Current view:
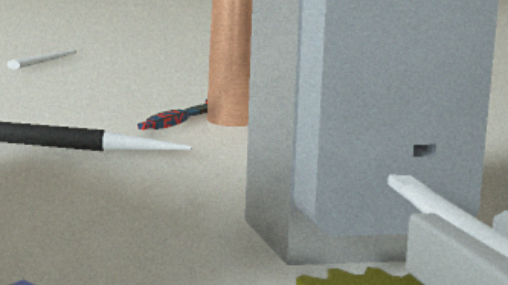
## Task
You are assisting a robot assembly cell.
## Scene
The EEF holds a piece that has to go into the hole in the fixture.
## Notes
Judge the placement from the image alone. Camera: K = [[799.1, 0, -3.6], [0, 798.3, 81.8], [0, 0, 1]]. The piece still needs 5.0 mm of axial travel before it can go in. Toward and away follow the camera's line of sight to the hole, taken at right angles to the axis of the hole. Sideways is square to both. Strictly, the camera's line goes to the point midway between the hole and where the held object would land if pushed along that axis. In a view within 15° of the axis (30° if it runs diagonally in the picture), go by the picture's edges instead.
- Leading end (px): x=398, y=179
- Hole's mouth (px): x=424, y=150
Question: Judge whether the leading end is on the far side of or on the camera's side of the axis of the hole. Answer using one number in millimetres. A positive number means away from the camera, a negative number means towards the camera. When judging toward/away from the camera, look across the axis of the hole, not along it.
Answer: -4.8
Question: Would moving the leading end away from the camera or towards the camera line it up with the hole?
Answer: Away
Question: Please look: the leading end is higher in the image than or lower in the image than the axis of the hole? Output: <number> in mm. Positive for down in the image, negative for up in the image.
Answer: 8.5
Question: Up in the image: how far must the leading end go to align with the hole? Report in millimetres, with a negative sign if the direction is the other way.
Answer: 8.5
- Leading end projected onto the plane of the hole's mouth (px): x=387, y=172
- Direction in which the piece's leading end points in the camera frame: [0.12, -0.16, 0.98]
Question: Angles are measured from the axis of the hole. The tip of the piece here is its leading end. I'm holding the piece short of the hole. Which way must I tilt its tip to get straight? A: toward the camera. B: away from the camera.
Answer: A
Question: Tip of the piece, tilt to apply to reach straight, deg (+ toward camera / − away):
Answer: 8.1°
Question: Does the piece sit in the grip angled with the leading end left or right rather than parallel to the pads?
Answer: Right
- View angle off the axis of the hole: 33.4°
